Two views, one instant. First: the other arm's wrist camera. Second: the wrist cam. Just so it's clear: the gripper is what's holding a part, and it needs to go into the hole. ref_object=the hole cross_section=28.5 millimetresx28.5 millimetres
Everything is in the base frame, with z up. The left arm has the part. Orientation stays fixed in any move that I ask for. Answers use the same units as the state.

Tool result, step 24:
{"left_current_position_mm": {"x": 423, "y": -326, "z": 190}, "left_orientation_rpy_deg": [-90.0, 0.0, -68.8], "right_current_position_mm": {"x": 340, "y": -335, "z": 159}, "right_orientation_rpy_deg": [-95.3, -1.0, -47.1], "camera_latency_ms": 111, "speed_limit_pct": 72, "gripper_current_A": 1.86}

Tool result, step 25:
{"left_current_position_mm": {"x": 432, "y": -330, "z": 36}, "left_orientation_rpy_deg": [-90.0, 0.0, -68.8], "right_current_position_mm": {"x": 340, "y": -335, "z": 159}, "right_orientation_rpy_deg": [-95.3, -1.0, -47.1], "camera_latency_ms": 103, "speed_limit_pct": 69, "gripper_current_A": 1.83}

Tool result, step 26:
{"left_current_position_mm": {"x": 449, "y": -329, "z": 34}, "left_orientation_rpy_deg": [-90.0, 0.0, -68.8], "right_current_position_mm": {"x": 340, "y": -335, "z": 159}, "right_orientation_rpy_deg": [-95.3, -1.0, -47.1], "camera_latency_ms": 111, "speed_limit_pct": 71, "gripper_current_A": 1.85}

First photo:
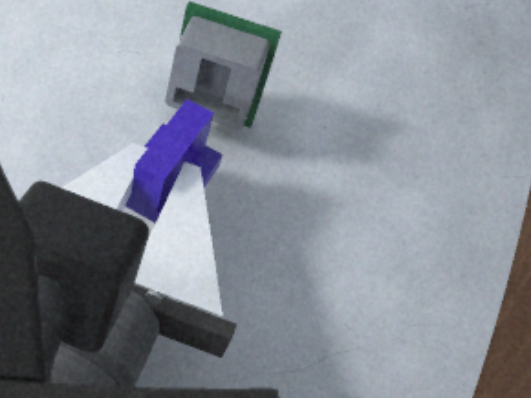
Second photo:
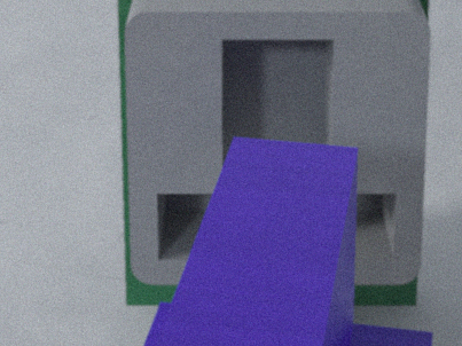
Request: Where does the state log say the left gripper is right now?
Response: {"x": 449, "y": -329, "z": 34}
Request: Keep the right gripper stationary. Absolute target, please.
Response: {"x": 340, "y": -335, "z": 159}
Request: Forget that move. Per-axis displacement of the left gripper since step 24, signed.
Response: {"x": 26, "y": -3, "z": -156}
